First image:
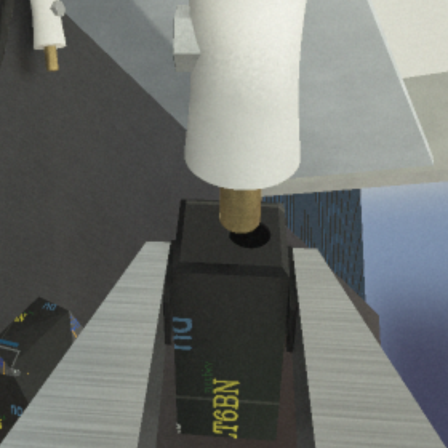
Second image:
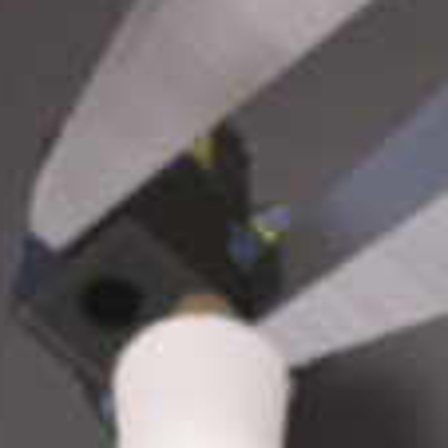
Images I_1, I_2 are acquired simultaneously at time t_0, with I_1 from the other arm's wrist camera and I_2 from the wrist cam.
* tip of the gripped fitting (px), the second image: (202, 317)
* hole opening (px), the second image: (111, 305)
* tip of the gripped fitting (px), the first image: (239, 220)
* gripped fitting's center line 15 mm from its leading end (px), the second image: (200, 385)
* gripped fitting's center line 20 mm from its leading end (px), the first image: (242, 132)
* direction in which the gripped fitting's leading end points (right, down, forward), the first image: [0.03, 0.86, 0.51]
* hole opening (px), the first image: (249, 233)
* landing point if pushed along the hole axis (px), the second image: (204, 249)
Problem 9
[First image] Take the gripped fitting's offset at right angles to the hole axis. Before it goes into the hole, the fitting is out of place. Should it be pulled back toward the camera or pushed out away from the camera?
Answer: Pushed out
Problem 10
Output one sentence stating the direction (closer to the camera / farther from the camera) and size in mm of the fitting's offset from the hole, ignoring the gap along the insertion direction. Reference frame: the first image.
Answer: The fitting is 15.6 mm closer to the camera.
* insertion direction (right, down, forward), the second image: [0.10, -0.52, 0.85]
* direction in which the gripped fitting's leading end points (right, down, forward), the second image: [0.10, -0.52, 0.85]
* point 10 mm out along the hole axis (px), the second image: (107, 344)
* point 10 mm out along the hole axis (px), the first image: (251, 198)
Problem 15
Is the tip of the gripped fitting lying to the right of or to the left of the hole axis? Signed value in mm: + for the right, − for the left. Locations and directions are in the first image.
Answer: -2.1
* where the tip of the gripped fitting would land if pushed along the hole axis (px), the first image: (237, 284)
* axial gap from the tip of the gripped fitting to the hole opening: 17.1 mm
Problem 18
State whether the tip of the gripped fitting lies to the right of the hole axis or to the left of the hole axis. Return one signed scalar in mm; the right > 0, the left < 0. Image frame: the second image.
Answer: 12.1
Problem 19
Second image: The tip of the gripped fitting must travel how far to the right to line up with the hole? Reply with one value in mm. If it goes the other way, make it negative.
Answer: -12.1
